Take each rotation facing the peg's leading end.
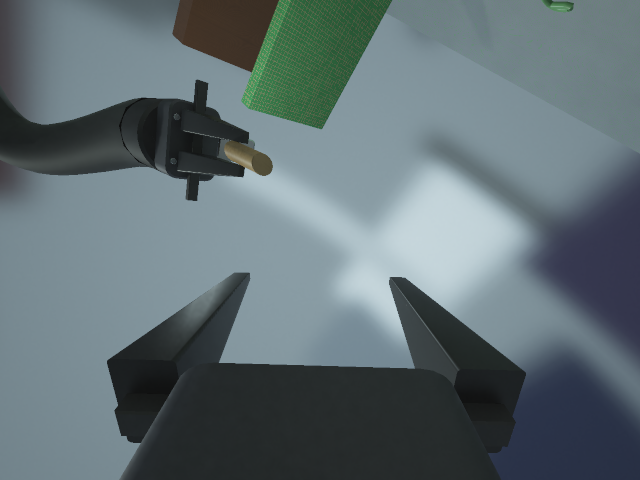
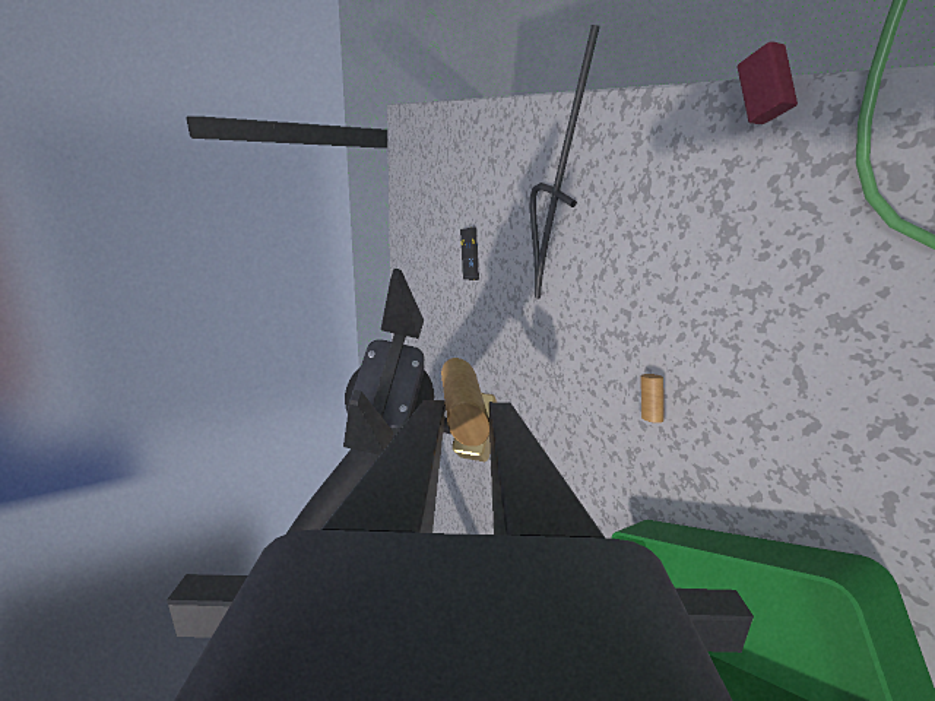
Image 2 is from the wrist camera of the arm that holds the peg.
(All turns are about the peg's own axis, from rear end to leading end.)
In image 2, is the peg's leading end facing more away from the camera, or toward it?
away
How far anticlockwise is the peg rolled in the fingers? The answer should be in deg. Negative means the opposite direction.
-25.5
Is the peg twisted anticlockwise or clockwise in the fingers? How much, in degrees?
25.5° clockwise
